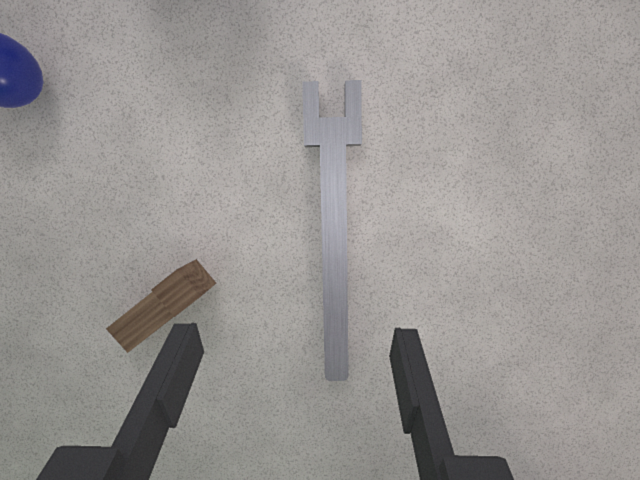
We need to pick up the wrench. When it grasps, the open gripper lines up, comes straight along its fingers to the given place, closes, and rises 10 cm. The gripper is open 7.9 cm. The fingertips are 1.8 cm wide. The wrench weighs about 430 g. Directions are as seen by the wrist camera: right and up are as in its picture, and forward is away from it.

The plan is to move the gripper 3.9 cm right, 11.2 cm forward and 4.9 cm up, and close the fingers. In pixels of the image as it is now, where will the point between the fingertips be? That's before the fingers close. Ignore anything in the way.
(358, 229)

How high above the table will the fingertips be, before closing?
1.0 cm

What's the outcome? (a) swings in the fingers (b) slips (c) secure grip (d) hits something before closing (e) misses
c

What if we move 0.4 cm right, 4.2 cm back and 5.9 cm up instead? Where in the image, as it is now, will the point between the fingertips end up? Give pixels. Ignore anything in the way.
(300, 177)

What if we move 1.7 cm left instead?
(255, 339)

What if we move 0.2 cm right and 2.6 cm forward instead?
(303, 323)

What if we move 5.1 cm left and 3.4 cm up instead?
(171, 258)

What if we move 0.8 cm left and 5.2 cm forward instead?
(289, 312)

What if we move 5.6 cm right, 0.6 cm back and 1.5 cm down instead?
(435, 381)

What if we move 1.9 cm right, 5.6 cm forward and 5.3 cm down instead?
(335, 401)

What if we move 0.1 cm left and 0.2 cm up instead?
(294, 335)
